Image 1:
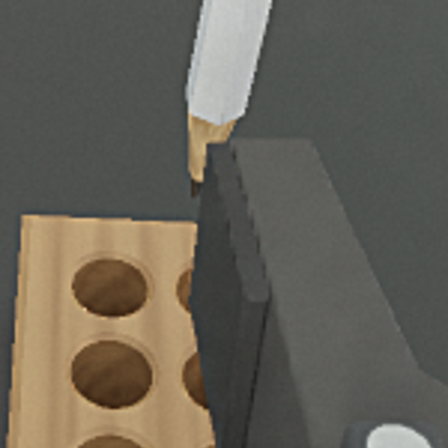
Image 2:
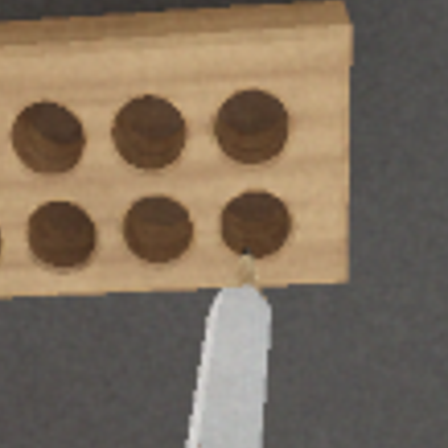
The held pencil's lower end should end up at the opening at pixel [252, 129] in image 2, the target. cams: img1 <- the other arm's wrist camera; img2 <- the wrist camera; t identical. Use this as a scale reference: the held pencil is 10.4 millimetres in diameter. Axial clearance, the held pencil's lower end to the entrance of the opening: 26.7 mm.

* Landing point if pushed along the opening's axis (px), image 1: (181, 293)
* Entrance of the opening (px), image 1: (110, 283)
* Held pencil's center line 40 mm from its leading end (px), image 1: (230, 30)
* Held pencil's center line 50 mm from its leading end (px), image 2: (229, 397)
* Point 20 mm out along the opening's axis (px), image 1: (116, 212)
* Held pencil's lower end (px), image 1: (194, 196)
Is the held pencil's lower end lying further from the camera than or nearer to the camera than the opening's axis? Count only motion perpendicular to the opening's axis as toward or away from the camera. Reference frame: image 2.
Further
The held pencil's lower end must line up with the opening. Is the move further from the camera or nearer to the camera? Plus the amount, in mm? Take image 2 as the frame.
Nearer, 13.7 mm
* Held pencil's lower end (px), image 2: (247, 248)
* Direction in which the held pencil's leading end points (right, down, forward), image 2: [0.11, -0.59, 0.80]
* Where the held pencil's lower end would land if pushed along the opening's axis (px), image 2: (247, 196)
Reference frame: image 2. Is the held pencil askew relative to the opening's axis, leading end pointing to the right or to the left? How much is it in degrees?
Right, 3°
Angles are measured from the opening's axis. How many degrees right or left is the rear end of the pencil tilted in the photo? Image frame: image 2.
3° left.
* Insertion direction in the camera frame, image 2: [0.05, -0.55, 0.83]
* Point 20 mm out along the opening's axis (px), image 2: (252, 163)
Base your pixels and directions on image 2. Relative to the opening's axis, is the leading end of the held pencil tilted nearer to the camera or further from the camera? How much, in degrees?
Nearer, 3°
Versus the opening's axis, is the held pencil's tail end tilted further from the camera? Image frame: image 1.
No
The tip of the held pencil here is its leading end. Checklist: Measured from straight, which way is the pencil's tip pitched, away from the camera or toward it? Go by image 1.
The tip is pitched 3° away from the camera.
